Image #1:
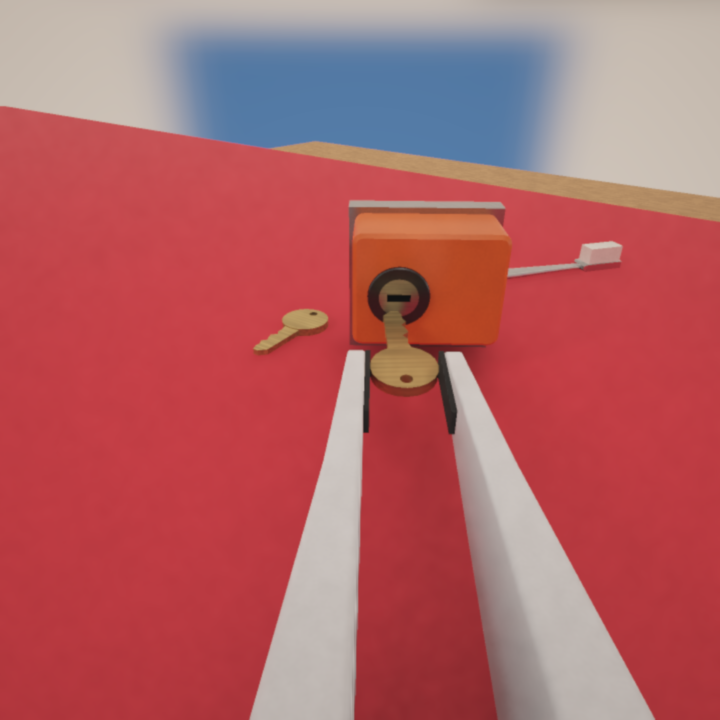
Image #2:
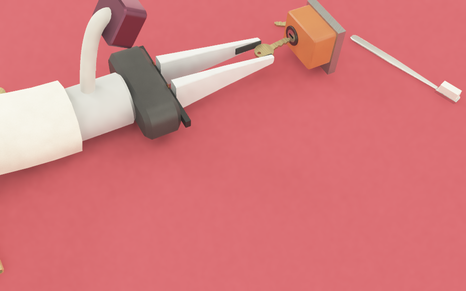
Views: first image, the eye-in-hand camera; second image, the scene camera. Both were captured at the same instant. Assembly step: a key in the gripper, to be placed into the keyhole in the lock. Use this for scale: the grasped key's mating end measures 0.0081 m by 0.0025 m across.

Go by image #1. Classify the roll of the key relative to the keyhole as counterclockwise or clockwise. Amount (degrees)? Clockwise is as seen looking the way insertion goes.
0 degrees

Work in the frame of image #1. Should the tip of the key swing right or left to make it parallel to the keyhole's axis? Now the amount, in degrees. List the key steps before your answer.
Tip at (394,313)
30 mm back along its center line: (402,363)
If it were straight, that would be at (397,355)
The difference has a component of 4.9 px right
At about 3.21 px/mm, that's 4.9 / 3.21 = 1.5 mm
Its rear end leans asin(1.5 / 30) = 3° that way, so its tip points left
=> 3 degrees right

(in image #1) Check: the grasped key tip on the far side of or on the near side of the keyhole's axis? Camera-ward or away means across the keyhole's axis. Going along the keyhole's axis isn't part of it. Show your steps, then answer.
Image #1: tip at (394,313), keyhole at (398,298)
Image #2: tip at (289,39), keyhole at (291,36)
Let g be the gap along the axis, d the offset away from image #1's camera, and s the offset to the right in image #1
s ≈ -2.1 mm
In image #1 it looks 5.4 mm out along the axis: 0.41 g + 0.91 d + 0.01 s = 5.4
In image #2 it looks 2.9 mm out along the axis: 0.88 g + 0.32 d - 0.36 s = 2.9
Solving: g = 0.3 mm, d = 5.8 mm
=> Far side

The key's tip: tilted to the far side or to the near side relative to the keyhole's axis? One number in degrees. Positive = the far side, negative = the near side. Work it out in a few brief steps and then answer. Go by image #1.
If it were straight, the key would be seen about 26° from end-on
It's seen about 32° from end-on
Its rear end leans 32 - 26 = 6° to the far side, so its tip points to the near side
=> -6

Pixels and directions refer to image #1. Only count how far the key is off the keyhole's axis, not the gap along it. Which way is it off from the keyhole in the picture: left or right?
Left

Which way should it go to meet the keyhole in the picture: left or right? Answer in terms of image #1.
Right
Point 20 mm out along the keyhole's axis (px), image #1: (401,323)
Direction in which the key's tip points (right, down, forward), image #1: [-0.04, -0.59, 0.81]
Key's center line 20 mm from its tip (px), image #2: (274,46)
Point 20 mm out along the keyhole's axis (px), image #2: (275,41)
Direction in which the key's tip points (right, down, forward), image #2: [0.85, -0.45, 0.28]
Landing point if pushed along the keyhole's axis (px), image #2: (289,39)
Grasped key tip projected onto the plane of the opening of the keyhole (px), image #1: (394,313)
